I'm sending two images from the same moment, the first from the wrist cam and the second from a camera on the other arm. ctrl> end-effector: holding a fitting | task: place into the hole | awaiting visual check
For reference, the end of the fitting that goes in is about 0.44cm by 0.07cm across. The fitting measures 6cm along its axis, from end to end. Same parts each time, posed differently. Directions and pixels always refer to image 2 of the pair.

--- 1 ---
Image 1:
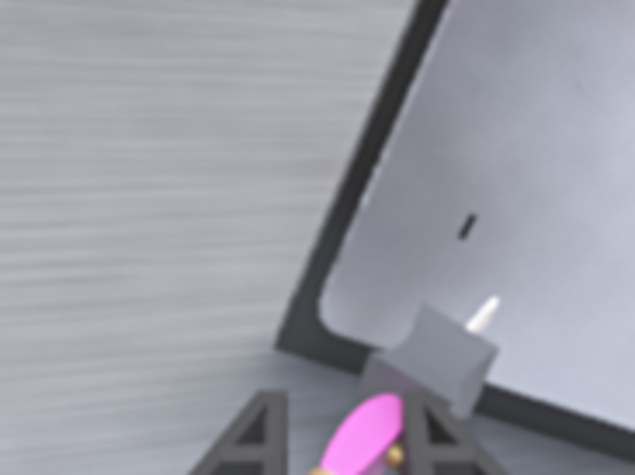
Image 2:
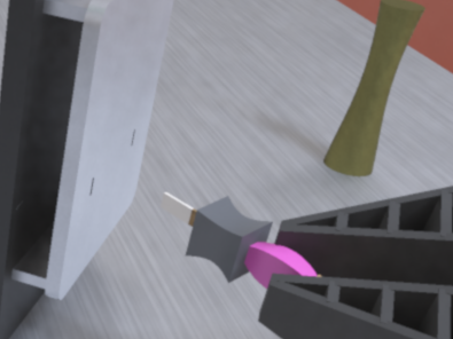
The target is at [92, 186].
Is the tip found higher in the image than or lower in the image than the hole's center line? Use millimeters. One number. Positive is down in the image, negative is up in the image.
-1.5
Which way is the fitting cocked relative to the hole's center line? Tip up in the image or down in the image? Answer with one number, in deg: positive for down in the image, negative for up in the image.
-14
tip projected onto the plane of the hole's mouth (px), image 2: [96, 181]
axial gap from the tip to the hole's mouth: 17.9 mm

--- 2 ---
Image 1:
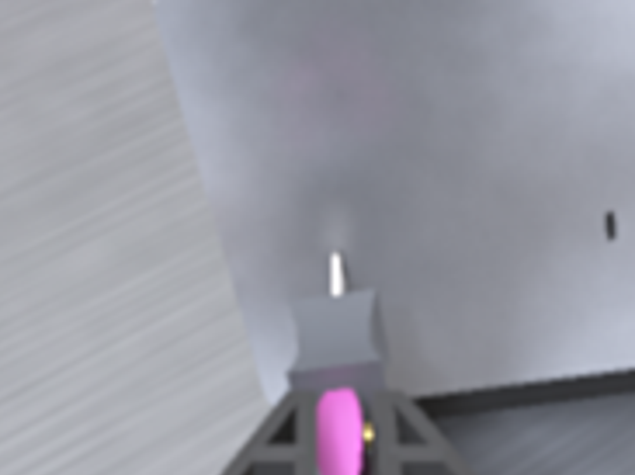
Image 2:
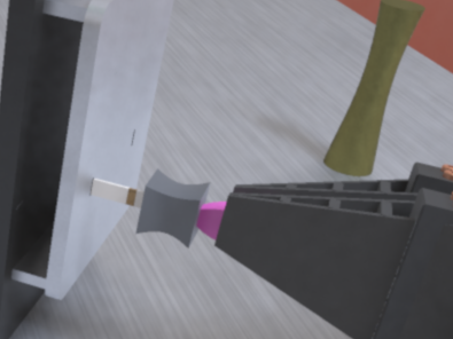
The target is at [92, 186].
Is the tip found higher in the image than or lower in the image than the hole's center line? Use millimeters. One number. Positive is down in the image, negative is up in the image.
-0.1
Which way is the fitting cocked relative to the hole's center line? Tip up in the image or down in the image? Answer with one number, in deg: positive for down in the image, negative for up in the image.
0
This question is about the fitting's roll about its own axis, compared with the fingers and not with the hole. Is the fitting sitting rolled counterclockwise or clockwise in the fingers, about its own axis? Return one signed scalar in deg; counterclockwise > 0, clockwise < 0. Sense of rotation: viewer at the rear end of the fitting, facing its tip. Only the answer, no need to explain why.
11
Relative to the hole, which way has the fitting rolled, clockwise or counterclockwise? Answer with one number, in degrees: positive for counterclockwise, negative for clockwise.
0
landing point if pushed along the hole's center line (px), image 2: [91, 186]
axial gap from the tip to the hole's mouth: 0.2 mm

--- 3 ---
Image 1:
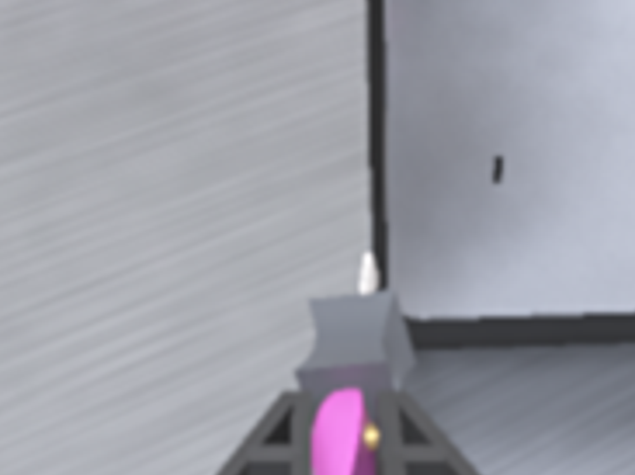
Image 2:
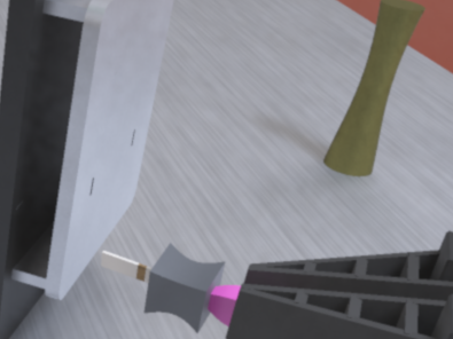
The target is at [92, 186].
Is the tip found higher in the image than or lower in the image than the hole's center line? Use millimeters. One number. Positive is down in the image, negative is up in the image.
16.3
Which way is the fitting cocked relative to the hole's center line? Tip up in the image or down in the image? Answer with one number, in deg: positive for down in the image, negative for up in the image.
-3
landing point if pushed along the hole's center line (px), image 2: [62, 246]
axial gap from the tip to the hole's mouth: 10.1 mm

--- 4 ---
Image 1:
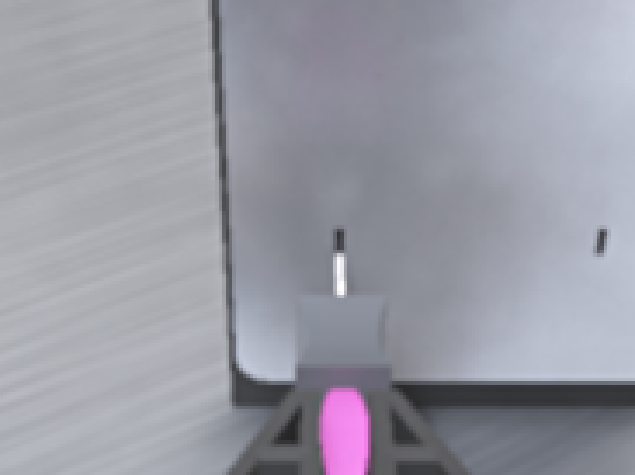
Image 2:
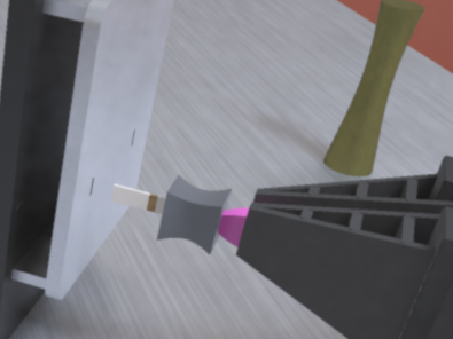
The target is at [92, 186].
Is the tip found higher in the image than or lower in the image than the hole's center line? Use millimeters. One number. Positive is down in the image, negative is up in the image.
0.0
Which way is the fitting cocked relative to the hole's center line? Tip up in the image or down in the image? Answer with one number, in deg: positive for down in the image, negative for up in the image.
0
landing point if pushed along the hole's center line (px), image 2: [92, 186]
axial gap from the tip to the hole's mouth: 5.6 mm
